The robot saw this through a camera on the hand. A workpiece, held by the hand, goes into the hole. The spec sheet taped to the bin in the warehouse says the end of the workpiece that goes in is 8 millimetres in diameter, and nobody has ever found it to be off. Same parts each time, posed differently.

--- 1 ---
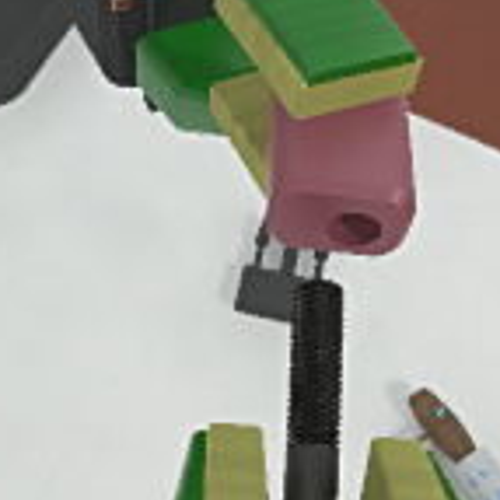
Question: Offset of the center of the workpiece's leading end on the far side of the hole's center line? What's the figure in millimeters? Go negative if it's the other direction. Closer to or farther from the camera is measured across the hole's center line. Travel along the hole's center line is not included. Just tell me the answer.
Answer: +5.6
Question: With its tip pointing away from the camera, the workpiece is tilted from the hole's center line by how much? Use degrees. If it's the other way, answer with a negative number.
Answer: -5
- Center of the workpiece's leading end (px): (318, 289)
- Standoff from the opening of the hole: 7.0 mm

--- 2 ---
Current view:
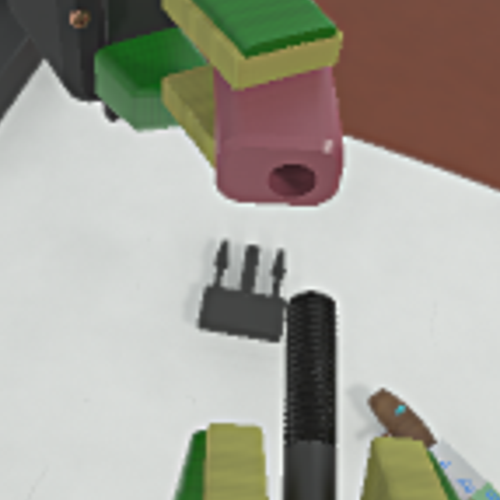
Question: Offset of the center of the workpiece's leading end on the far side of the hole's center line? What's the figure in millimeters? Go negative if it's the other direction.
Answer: +1.9
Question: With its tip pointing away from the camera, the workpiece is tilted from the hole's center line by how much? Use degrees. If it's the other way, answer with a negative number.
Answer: 0
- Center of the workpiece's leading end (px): (311, 304)
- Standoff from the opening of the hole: 25.2 mm

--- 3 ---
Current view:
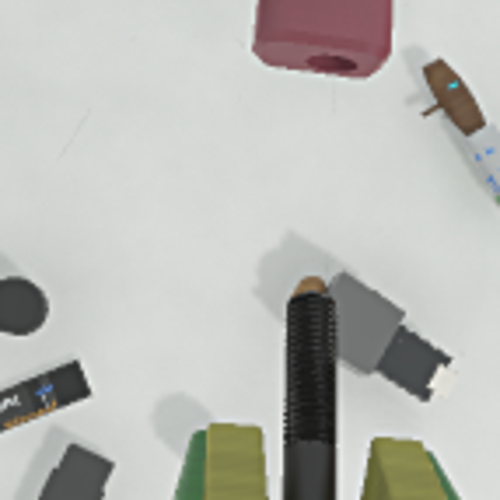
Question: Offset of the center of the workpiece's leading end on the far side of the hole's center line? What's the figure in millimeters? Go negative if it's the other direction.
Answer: -1.6
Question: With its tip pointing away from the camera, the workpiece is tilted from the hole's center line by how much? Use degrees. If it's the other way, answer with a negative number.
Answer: +33
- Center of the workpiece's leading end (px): (311, 304)
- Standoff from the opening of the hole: 40.0 mm

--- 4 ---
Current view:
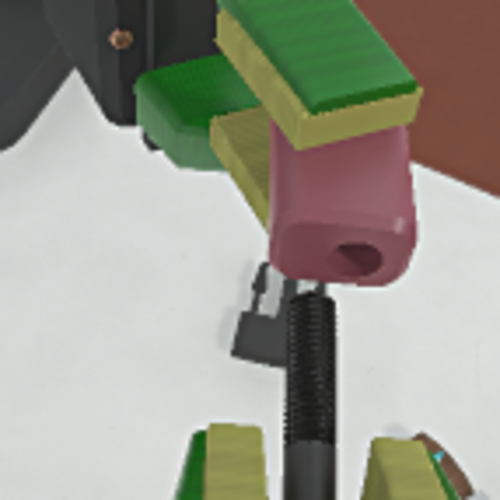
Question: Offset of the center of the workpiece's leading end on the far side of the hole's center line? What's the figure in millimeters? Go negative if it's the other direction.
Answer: +8.5
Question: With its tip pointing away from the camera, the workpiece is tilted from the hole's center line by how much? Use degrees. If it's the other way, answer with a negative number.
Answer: 0
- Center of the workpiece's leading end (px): (311, 304)
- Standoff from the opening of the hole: 2.0 mm

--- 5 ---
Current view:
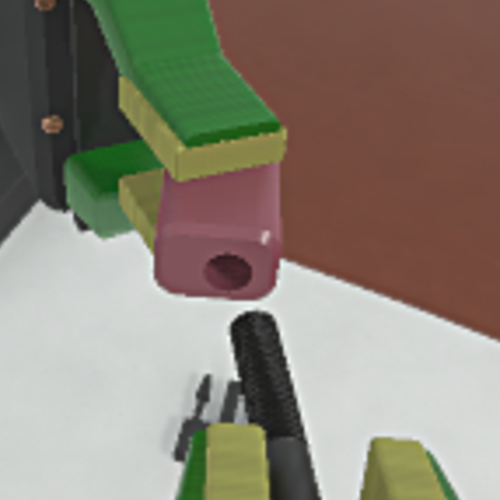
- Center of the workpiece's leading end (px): (252, 326)
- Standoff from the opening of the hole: 12.7 mm
